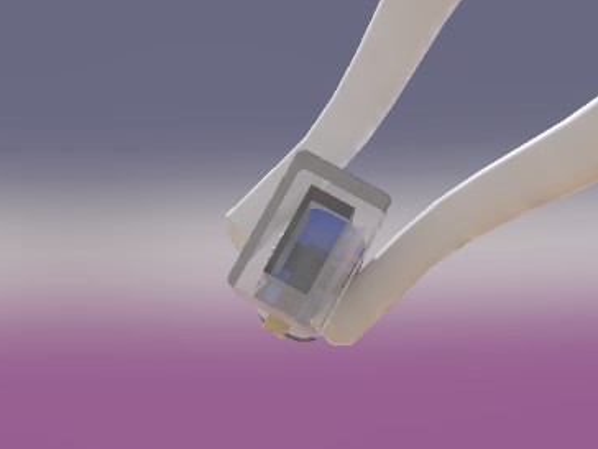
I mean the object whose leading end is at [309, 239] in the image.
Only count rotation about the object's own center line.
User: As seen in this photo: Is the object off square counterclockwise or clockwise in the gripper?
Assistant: Counterclockwise
